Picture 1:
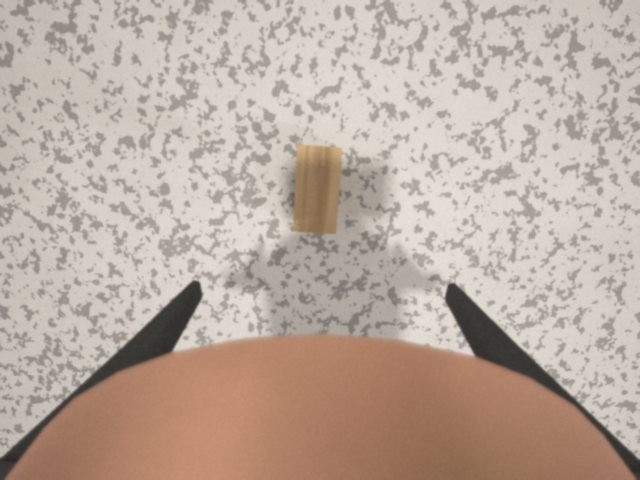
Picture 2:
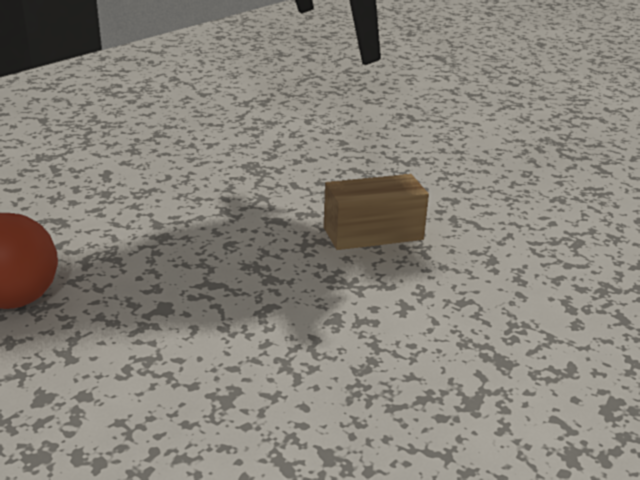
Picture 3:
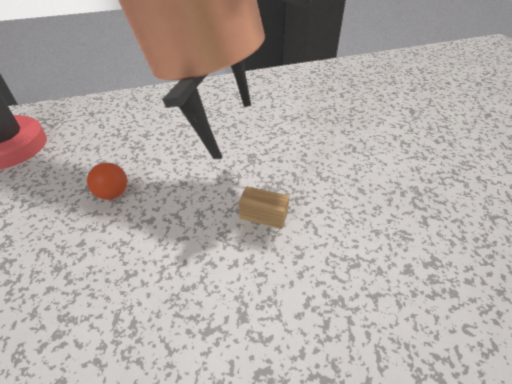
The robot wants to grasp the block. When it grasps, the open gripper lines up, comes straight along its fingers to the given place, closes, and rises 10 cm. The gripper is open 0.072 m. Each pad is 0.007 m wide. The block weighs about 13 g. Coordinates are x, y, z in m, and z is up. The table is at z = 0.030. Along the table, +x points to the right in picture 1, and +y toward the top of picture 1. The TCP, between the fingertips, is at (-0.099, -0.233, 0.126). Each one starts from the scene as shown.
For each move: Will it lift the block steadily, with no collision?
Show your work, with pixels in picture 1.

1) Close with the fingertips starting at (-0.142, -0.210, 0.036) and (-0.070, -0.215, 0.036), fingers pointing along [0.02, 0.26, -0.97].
Open fingertips: (246, 189) and (378, 199)
Their height above the table: 0.006 m
Way in: clear.
The fingers overlap it by 0.020 m from their tips.
Width at the pads: 0.021 m
Once gripped, the pads press on it head-on.
Weight: about 13 g
Center of mass: (317, 188)
The pads can hold that.
Answer: Yes.

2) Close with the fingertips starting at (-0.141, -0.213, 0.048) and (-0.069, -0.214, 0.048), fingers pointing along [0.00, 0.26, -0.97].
Open fingertips: (242, 197) and (383, 198)
Their height above the table: 0.018 m
Way in: clear.
The fingers overlap it by 0.007 m from their tips.
Width at the pads: 0.021 m
Once gripped, the pads press on it head-on.
Weight: about 13 g
Center of mass: (317, 188)
The pads can hold that.
Answer: Yes.

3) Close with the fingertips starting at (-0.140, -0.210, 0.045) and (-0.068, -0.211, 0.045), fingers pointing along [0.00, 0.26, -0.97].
Open fingertips: (245, 190) and (384, 191)
Their height above the table: 0.015 m
Way in: clear.
The fingers overlap it by 0.011 m from their tips.
Width at the pads: 0.021 m
Once gripped, the pads press on it head-on.
Weight: about 13 g
Center of mass: (317, 188)
The pads can hold that.
Answer: Yes.

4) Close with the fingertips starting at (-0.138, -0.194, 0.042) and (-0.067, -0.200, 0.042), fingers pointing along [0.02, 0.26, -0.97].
Open fingertips: (247, 158) and (387, 169)
Their height above the table: 0.012 m
Way in: clear.
The fingers overlap it by 0.013 m from their tips.
Width at the pads: 0.021 m
Once gripped, the pads press on it head-on.
Weight: about 13 g
Center of mass: (317, 188)
The pads can hold that.
Answer: Yes.

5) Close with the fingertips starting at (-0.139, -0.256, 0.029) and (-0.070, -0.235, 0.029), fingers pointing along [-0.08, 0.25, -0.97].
Open fingertips: (256, 266) and (373, 231)
Their height above the table: -0.001 m
Way in: a finger hits the table at (255, 272).
Answer: No.
